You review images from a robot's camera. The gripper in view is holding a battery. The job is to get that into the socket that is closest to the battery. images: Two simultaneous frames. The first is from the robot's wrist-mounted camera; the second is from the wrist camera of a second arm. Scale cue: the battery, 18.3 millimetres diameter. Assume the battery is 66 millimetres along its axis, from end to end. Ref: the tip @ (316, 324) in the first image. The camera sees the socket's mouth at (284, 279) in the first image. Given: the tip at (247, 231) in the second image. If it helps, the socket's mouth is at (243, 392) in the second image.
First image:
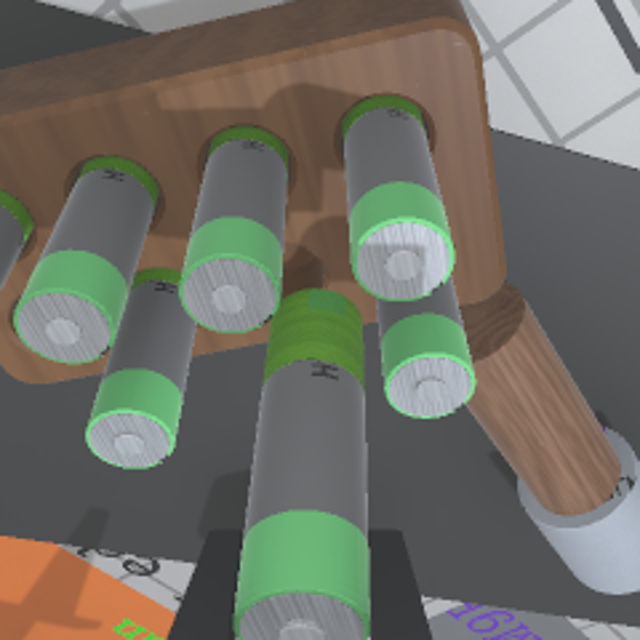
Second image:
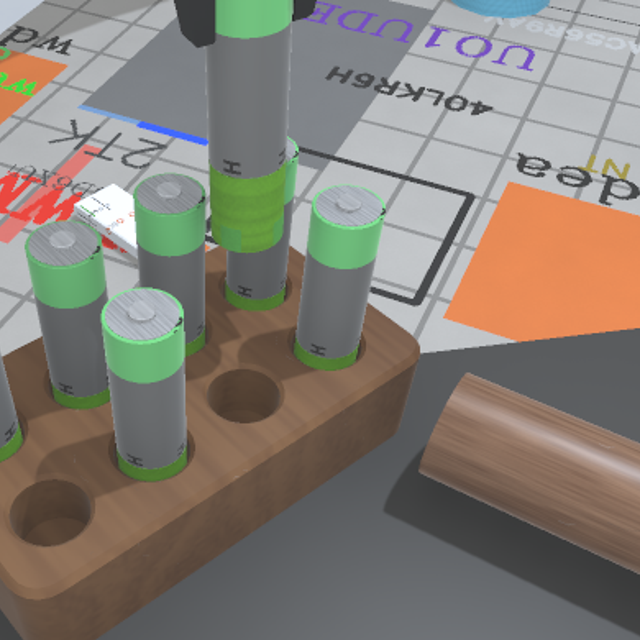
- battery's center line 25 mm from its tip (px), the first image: (312, 414)
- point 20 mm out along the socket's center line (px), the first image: (281, 331)
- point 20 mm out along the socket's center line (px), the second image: (246, 339)
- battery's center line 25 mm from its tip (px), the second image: (247, 140)
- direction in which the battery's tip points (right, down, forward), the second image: [0.04, 0.61, 0.79]
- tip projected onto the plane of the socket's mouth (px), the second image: (241, 343)
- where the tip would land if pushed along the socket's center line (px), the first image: (316, 219)
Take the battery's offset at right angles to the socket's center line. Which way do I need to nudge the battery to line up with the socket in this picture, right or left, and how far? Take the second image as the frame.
Right, 1.5 mm
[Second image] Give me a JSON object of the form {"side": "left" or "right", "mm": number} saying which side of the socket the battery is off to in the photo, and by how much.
{"side": "left", "mm": 1.5}
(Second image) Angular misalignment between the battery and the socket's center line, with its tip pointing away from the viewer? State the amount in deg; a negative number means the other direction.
0
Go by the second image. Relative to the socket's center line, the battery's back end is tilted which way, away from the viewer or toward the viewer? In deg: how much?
0°
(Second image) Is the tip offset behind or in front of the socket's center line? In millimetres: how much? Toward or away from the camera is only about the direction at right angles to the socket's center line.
19.5 mm behind
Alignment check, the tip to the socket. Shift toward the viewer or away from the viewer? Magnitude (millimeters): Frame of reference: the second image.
19.5 mm toward
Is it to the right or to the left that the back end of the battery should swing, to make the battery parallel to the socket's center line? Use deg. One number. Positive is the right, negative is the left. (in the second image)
2
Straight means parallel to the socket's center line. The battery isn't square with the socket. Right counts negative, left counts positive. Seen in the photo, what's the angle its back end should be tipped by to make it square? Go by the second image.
-2°
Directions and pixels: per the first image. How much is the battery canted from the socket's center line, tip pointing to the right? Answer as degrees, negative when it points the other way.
2
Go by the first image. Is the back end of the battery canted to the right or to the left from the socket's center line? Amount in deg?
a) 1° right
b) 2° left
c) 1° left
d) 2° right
b
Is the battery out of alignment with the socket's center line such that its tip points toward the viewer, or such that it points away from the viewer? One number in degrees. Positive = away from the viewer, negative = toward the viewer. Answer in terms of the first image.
1
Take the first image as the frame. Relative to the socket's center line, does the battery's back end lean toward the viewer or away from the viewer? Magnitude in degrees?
1° toward
